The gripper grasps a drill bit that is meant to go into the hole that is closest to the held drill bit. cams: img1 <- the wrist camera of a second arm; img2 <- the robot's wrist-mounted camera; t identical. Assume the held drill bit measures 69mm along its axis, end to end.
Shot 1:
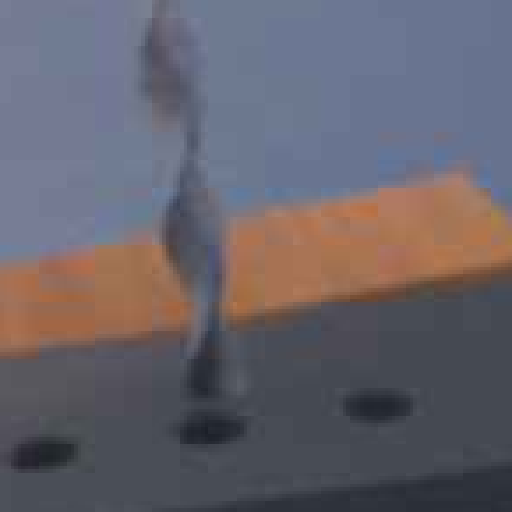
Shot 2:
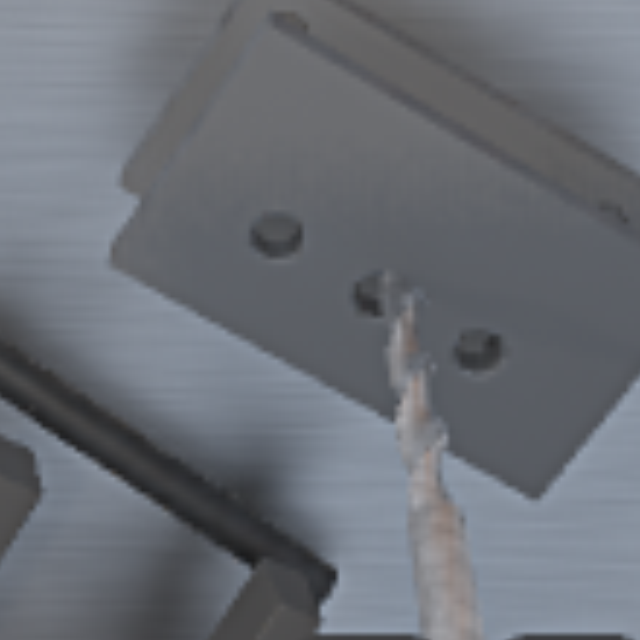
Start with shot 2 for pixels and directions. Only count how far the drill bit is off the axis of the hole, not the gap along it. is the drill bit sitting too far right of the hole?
yes
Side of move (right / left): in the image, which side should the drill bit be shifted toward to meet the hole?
Left
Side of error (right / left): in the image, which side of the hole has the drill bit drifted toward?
Right
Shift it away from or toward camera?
Away
